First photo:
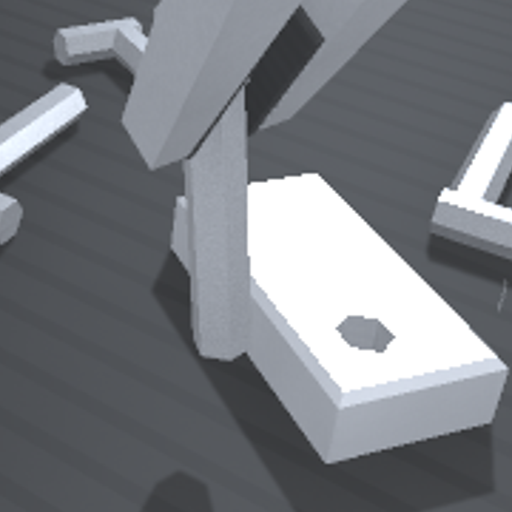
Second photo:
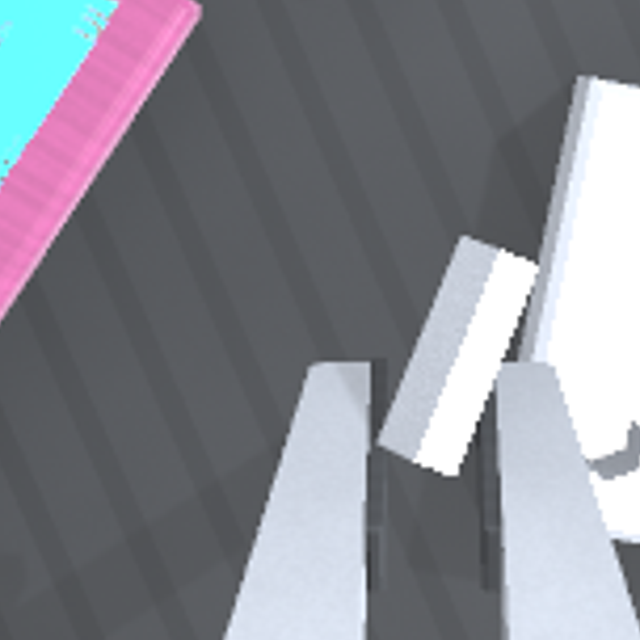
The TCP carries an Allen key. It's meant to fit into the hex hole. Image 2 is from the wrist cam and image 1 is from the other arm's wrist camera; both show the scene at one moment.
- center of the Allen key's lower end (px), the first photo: (222, 345)
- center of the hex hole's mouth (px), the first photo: (364, 333)
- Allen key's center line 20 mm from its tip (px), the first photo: (218, 238)
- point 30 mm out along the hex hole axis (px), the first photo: (400, 182)
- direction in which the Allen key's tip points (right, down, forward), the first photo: [0.10, 0.91, 0.40]
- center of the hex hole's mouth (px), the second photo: (611, 444)
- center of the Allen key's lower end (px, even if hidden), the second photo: (433, 388)
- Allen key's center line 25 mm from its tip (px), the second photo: (433, 398)
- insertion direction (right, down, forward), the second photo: [-0.07, -0.02, 1.00]
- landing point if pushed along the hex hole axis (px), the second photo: (433, 386)
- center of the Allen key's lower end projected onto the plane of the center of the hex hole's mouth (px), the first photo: (221, 349)

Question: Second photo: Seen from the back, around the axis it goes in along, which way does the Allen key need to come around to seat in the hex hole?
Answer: Counterclockwise

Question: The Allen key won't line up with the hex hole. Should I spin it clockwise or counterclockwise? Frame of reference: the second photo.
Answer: Spin it 11° counterclockwise.

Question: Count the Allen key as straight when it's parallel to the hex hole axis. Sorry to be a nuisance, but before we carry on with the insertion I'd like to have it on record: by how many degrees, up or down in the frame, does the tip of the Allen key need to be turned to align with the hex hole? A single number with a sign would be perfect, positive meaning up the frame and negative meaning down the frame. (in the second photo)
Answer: +9°

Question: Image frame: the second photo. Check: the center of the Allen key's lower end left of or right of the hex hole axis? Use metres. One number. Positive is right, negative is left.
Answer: -0.0237

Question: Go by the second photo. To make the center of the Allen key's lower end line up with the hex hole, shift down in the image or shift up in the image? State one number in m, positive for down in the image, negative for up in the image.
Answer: 0.0081

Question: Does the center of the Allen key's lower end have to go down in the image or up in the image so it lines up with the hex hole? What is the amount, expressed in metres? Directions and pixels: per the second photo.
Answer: 0.0081 m down
